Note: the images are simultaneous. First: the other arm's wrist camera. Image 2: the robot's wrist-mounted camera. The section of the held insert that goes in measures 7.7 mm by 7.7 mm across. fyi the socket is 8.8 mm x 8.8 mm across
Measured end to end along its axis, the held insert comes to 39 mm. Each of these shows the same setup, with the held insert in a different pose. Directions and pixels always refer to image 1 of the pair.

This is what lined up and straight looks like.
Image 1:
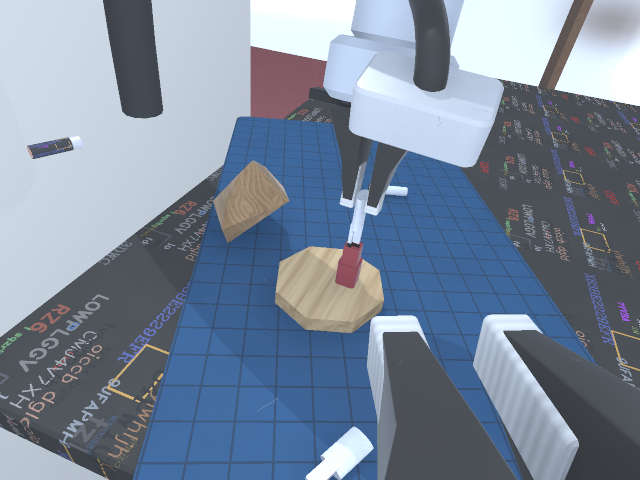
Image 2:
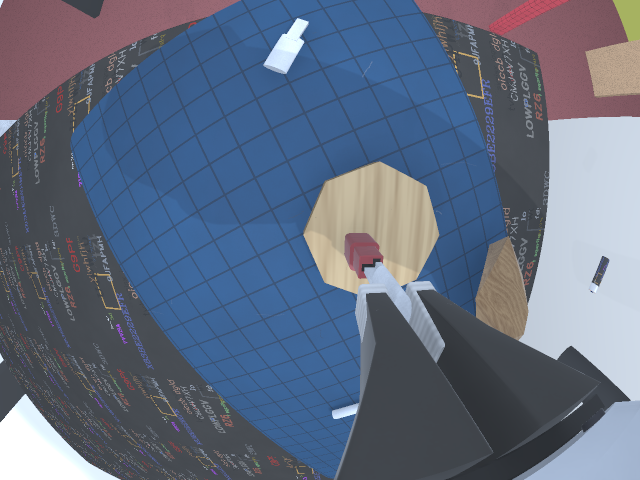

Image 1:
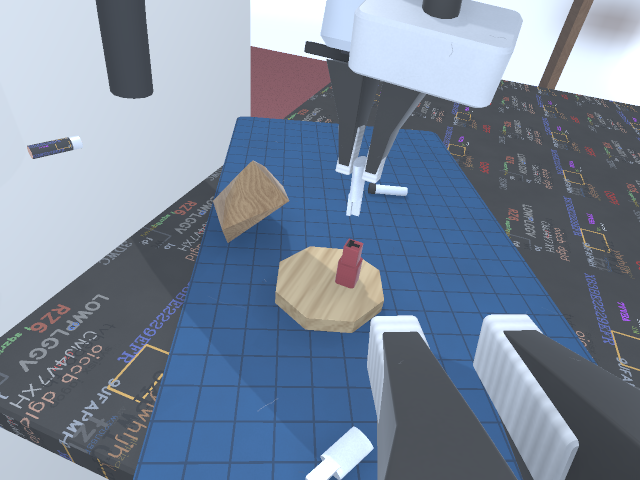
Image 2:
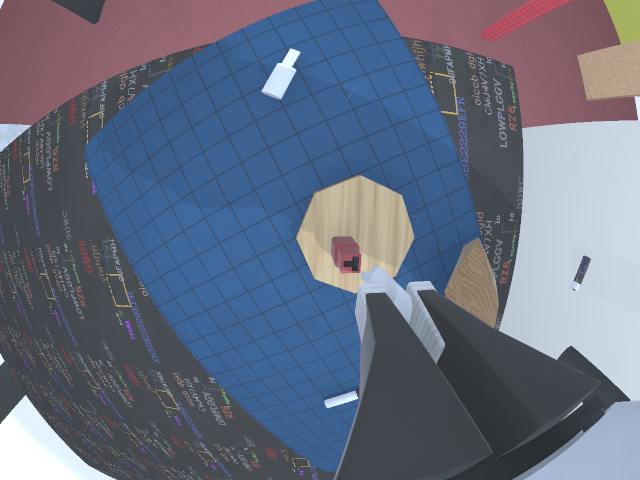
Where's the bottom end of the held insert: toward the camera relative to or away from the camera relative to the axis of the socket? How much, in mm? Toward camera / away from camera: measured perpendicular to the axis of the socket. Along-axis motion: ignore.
Toward, 4.8 mm
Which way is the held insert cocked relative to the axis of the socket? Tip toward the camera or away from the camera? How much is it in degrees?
Away, 2°
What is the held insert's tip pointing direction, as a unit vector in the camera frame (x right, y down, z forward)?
[-0.06, 0.78, 0.62]

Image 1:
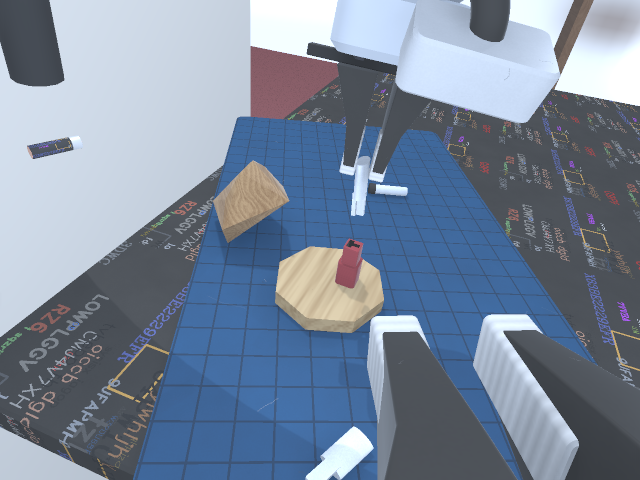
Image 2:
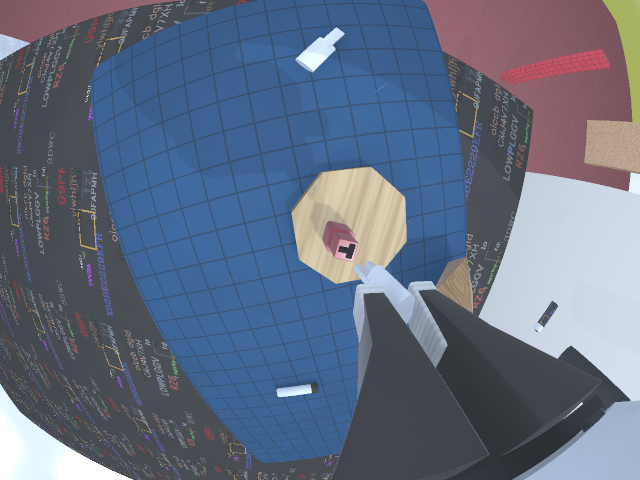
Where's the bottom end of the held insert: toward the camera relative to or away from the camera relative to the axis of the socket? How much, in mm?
Toward, 1.1 mm
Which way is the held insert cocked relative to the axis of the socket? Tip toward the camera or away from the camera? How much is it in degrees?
Toward, 1°
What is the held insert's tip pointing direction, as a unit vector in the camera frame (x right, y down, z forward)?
[-0.03, 0.82, 0.58]

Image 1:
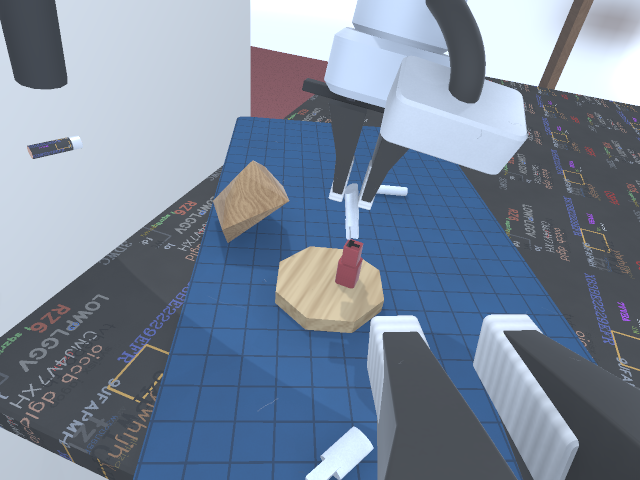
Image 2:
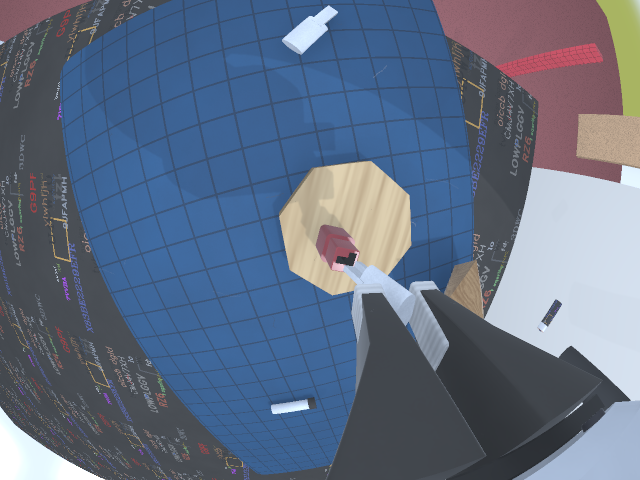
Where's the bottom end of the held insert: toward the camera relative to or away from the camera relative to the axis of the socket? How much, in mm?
Away, 1.6 mm
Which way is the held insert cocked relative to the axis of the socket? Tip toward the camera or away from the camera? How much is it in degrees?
Toward, 1°
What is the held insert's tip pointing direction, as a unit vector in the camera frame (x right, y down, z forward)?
[0.08, 0.82, 0.56]
